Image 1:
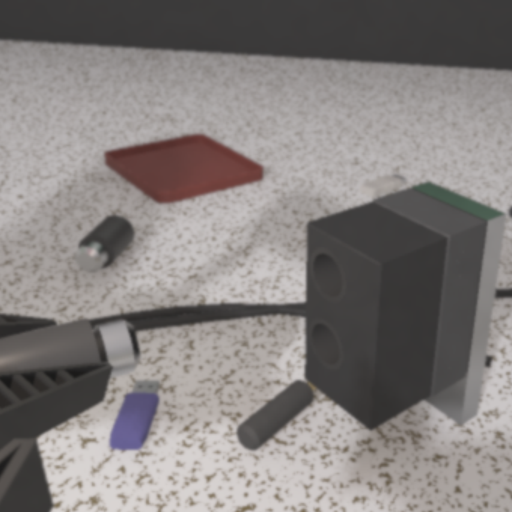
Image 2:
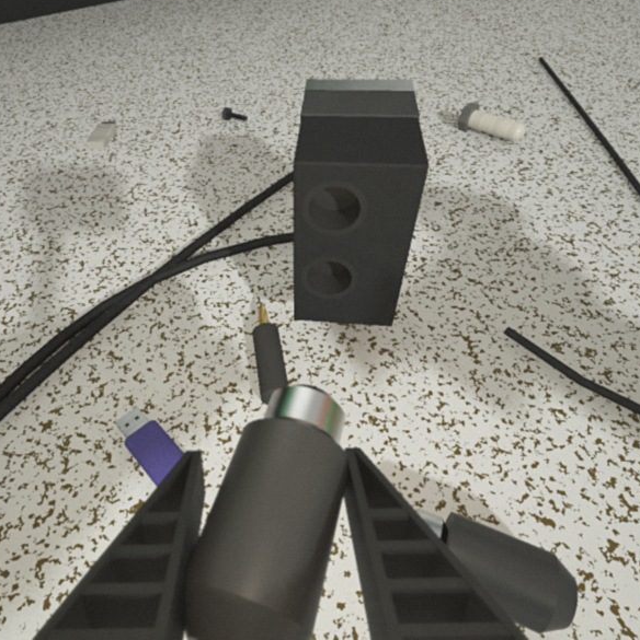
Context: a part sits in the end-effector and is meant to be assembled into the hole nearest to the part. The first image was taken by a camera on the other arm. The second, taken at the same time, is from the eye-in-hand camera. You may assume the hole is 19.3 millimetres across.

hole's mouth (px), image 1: (327, 275)
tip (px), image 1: (135, 343)
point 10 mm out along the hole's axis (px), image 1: (308, 282)
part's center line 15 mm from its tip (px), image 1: (91, 355)
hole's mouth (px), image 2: (334, 209)
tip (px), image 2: (310, 400)
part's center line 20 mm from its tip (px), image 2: (287, 474)
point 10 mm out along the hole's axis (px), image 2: (333, 225)
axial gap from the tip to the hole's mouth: 84.8 mm
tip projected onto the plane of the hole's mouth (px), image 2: (324, 208)
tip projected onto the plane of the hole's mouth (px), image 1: (322, 271)
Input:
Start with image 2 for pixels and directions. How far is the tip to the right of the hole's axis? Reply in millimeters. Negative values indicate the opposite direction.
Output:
-3.5
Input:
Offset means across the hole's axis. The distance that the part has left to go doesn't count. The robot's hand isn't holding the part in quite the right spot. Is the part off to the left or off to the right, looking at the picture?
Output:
It's off to the left.
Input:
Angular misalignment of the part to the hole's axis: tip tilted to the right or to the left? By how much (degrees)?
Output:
right, 11.2 degrees
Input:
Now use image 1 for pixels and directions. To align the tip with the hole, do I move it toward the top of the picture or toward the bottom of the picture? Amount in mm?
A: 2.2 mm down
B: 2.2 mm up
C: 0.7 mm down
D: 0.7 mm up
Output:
A
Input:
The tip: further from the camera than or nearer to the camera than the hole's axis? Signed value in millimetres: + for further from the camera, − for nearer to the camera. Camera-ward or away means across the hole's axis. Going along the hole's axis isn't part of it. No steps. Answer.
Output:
2.8
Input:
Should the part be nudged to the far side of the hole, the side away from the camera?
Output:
No
